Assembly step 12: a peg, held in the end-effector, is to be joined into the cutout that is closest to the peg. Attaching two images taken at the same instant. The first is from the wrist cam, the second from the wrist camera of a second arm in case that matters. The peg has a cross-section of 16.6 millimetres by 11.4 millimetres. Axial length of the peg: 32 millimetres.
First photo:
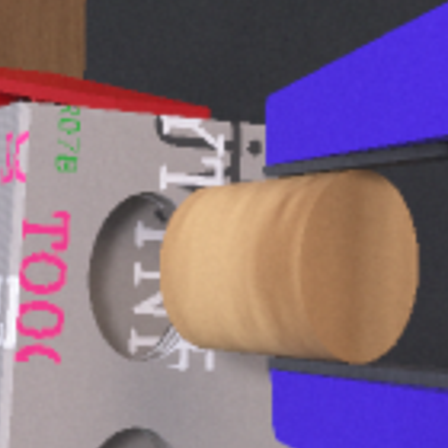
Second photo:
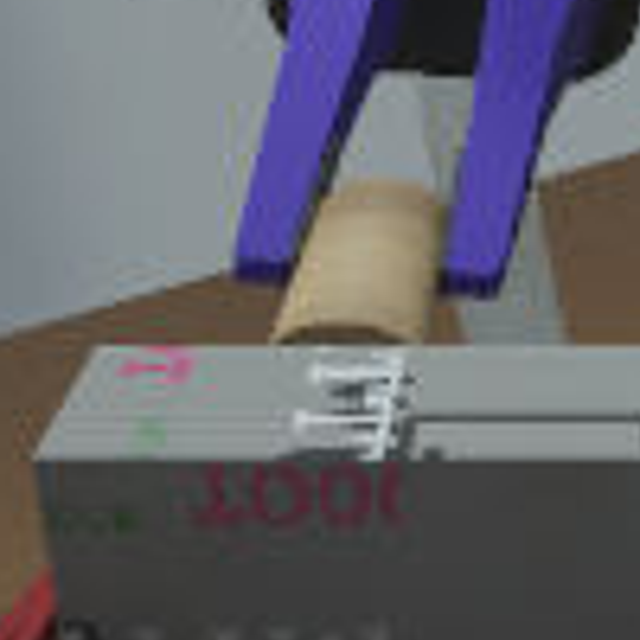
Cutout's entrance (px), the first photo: (146, 276)
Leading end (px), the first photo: (211, 267)
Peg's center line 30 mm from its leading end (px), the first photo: (347, 265)
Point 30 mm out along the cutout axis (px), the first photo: (258, 277)
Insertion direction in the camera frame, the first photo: [-0.35, 0.11, 0.93]
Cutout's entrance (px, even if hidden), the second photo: (320, 486)
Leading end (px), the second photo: (342, 368)
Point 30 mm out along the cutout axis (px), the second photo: (367, 306)
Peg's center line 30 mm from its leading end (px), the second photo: (380, 226)
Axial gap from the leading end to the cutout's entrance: 18 mm
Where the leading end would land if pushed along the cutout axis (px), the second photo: (309, 486)
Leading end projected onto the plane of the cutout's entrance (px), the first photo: (146, 268)
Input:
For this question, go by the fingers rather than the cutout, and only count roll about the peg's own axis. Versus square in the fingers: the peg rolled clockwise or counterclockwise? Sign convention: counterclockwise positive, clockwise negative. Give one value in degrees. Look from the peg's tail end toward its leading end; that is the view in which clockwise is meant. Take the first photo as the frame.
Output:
-4
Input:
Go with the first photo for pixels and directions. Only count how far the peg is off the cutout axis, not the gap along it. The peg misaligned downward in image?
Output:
No
